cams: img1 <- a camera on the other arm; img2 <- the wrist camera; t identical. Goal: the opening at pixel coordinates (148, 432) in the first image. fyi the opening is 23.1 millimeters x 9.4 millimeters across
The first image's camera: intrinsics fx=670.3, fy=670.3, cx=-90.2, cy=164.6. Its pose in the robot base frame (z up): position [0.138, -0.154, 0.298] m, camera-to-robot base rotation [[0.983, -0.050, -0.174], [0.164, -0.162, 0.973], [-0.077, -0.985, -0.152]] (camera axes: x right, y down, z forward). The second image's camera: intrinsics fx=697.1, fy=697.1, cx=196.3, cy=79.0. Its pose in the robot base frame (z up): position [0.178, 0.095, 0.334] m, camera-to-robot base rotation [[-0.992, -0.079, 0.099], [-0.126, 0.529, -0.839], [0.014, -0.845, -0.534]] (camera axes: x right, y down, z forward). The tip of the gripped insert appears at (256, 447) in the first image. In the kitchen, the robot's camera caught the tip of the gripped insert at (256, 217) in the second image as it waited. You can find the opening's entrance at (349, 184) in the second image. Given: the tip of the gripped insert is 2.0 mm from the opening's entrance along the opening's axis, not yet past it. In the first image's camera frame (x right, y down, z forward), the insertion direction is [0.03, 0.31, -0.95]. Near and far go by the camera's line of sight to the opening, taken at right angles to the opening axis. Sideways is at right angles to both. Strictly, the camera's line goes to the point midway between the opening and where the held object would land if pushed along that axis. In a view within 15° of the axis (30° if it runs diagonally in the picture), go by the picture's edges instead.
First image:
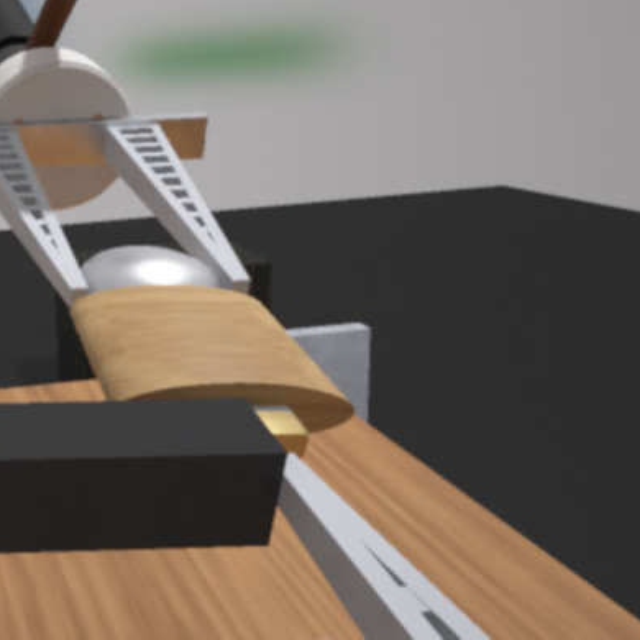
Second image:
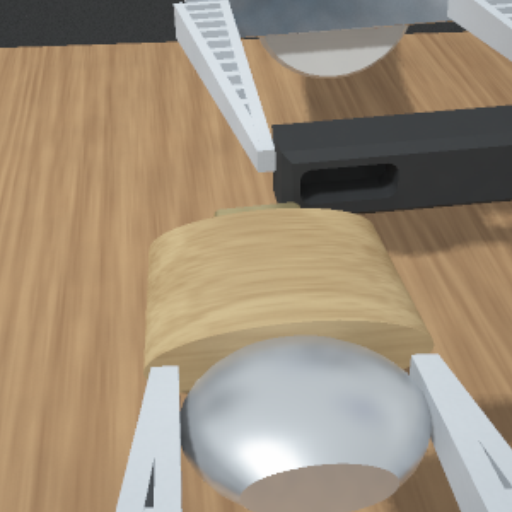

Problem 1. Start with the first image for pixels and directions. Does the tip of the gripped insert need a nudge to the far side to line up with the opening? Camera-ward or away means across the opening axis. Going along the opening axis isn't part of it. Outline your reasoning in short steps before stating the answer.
The first image: tip at (256, 447), opening at (148, 432)
The second image: tip at (256, 217), opening at (349, 184)
Let g be the gap along the axis, d the offset away from the first image's camera, and s the offset to the right in the first image
s ≈ 15.6 mm
In the first image it looks -9.9 mm out along the axis: 0.69 g - 0.72 d + 0.06 s = -9.9
In the second image it looks -1.8 mm out along the axis: 0.57 g + 0.45 d - 0.68 s = -1.8
Solving: g = 2.0 mm, d = 17.0 mm
So: No

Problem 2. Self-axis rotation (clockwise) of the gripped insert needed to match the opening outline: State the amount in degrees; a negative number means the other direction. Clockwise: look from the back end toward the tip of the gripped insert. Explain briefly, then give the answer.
Across its tip, its midline runs from (206, 447) to (306, 447)
Matched to the opening, that would run from (206, 447) to (306, 446)
So it's rolled about 1° counterclockwise
So: 1

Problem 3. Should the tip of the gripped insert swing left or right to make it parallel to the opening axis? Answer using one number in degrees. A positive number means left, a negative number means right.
-3

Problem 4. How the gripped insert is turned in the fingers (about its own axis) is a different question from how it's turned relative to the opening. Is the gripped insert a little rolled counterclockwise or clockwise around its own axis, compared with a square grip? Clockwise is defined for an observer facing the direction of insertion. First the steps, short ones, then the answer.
Across its tip, its midline runs from (206, 447) to (306, 447)
Square in the fingers, that would run from (206, 449) to (307, 444)
So it's rolled about 4° counterclockwise
So: Counterclockwise

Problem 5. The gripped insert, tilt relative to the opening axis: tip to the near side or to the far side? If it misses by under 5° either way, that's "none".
none

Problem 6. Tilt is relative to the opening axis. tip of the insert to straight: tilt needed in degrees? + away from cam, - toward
-2°
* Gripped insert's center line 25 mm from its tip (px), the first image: (201, 363)
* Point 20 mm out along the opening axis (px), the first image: (114, 368)
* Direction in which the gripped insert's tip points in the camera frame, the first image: [0.02, 0.36, -0.93]
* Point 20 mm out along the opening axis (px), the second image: (374, 234)
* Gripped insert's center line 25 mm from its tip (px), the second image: (271, 282)
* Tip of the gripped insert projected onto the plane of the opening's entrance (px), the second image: (255, 212)
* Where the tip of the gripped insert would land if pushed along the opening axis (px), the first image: (262, 454)
